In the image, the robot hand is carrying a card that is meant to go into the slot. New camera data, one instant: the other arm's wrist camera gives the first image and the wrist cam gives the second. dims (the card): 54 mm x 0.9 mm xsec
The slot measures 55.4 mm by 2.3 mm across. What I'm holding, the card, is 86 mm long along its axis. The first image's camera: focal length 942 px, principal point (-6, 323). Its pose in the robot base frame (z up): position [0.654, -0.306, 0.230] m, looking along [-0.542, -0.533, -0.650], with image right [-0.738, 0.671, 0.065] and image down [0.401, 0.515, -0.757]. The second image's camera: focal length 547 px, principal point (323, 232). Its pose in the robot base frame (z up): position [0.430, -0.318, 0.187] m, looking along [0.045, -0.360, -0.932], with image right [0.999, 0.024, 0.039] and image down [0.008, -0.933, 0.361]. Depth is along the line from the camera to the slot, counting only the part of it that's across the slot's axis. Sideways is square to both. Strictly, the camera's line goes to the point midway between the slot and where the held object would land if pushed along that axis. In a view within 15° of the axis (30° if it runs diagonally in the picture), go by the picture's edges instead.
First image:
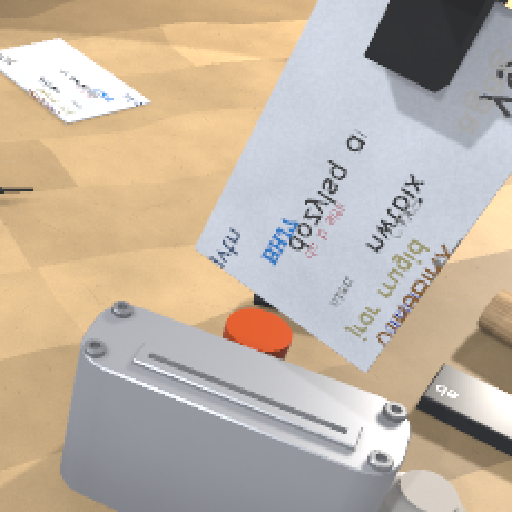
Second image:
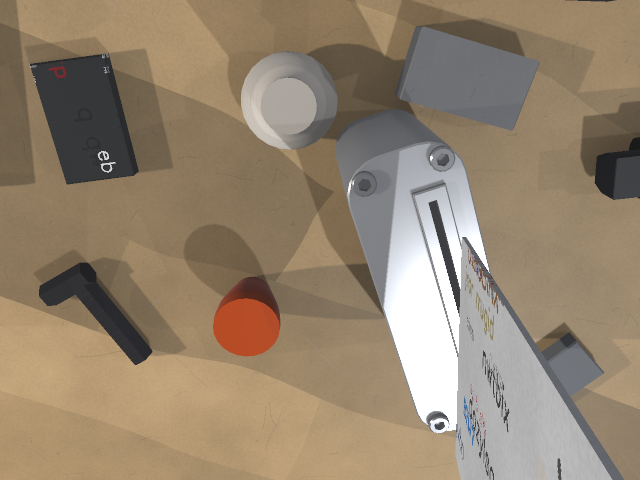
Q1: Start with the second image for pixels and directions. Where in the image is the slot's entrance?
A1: (457, 292)

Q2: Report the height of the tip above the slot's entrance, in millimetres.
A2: 25.4 mm

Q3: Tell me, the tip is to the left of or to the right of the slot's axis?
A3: Left

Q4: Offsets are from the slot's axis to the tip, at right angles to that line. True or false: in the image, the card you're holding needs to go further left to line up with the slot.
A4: False

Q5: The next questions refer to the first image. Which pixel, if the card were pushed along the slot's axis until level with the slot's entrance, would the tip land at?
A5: (252, 379)

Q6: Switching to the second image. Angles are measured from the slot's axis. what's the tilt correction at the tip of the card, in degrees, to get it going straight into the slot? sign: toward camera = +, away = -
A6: +11°

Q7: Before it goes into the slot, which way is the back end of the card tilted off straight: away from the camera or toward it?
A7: The back end is tilted 11° toward the camera.

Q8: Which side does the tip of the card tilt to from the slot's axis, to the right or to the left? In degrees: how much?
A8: Right, 3°

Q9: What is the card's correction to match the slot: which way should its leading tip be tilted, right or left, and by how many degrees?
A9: Left, 3 degrees

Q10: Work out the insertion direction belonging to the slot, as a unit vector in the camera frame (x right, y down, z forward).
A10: [-0.04, -0.36, 0.93]

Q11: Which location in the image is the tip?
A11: (460, 350)

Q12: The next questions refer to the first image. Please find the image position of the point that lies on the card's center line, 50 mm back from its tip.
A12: (376, 141)

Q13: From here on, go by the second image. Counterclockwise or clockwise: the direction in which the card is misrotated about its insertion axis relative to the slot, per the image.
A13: clockwise

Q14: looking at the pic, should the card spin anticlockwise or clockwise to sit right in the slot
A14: anticlockwise

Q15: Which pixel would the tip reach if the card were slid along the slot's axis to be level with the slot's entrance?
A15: (435, 298)

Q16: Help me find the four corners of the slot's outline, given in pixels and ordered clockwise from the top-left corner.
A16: (428, 203), (437, 200), (482, 371), (474, 374)

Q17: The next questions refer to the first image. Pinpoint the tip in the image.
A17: (276, 307)

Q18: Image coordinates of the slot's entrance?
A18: (244, 391)

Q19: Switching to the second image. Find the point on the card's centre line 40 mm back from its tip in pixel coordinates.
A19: (496, 460)

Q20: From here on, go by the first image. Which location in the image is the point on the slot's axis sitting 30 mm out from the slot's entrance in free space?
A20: (273, 306)

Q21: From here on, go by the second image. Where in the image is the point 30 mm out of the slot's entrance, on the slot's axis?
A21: (493, 355)

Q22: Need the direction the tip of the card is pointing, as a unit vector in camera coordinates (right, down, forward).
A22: [0.10, -0.23, 0.97]

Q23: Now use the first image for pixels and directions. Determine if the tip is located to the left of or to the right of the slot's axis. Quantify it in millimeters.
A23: Right, 0.8 mm

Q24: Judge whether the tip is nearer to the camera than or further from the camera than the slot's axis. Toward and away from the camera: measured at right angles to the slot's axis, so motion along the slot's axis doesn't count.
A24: Further

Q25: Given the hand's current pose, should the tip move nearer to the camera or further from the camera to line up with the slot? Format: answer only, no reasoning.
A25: Nearer
